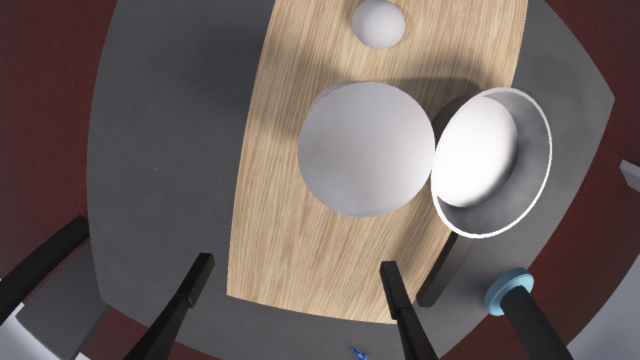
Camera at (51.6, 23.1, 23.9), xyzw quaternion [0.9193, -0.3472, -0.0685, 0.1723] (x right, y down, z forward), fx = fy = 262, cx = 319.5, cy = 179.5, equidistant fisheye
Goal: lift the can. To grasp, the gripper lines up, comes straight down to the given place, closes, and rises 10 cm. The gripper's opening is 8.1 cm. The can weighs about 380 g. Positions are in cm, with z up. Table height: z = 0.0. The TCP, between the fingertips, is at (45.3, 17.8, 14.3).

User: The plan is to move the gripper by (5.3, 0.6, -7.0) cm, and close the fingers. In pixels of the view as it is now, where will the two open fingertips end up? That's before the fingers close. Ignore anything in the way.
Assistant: (295, 144) and (415, 149)

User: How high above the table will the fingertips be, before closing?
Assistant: 7.3 cm

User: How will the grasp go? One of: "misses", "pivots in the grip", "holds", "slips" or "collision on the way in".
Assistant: holds
